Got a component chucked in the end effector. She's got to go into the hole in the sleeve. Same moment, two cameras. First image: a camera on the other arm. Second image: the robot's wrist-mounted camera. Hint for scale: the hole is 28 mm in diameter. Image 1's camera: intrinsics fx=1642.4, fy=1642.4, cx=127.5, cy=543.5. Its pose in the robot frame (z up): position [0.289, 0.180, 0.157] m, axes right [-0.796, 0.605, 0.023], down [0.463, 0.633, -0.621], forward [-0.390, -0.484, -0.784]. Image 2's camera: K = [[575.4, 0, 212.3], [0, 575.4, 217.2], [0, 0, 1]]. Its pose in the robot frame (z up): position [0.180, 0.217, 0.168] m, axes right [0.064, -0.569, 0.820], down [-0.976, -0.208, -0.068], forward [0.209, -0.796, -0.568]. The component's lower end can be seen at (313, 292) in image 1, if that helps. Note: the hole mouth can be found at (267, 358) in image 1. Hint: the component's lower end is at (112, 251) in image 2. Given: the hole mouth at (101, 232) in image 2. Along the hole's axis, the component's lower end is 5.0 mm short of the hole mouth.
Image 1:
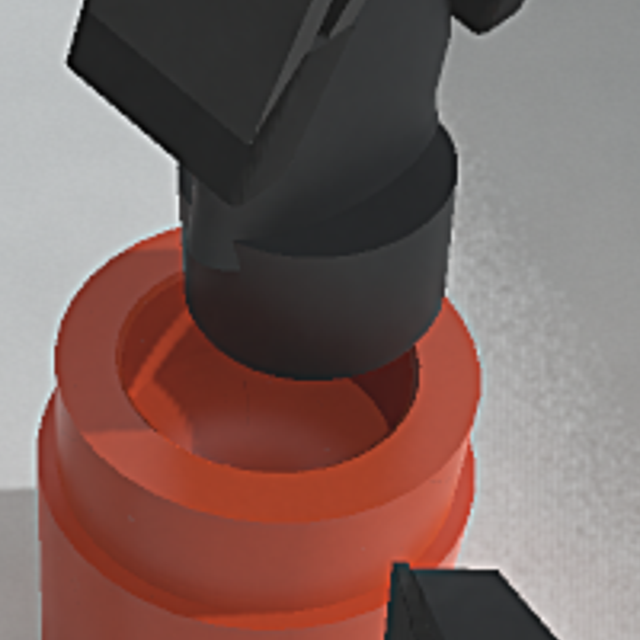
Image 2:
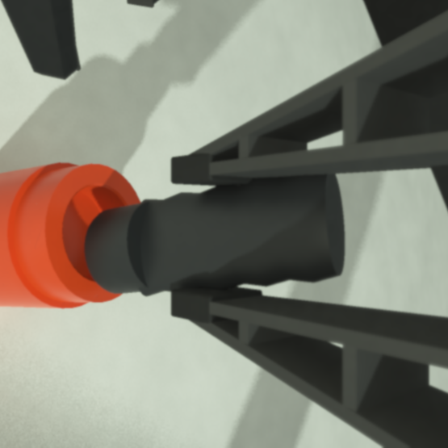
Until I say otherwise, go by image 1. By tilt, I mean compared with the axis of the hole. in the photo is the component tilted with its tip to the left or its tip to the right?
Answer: right
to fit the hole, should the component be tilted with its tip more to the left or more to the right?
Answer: left
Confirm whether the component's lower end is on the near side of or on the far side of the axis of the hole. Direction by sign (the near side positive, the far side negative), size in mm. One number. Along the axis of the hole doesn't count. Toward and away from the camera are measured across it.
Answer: -4.6
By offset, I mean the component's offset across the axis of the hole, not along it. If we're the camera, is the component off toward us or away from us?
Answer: away from us
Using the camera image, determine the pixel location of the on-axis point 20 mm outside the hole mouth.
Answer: (288, 193)
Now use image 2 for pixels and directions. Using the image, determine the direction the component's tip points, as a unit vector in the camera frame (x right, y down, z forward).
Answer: [-0.85, 0.13, 0.51]
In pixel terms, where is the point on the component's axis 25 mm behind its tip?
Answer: (184, 241)
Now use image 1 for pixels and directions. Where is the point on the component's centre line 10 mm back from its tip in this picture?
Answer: (315, 210)
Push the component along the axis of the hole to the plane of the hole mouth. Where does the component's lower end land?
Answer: (307, 329)
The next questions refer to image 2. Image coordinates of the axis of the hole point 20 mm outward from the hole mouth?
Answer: (152, 228)
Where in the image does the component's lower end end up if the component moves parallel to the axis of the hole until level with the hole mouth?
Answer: (100, 252)
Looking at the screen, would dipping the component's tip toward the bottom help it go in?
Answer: No
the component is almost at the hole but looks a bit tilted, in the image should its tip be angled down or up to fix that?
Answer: its tip should be angled up.
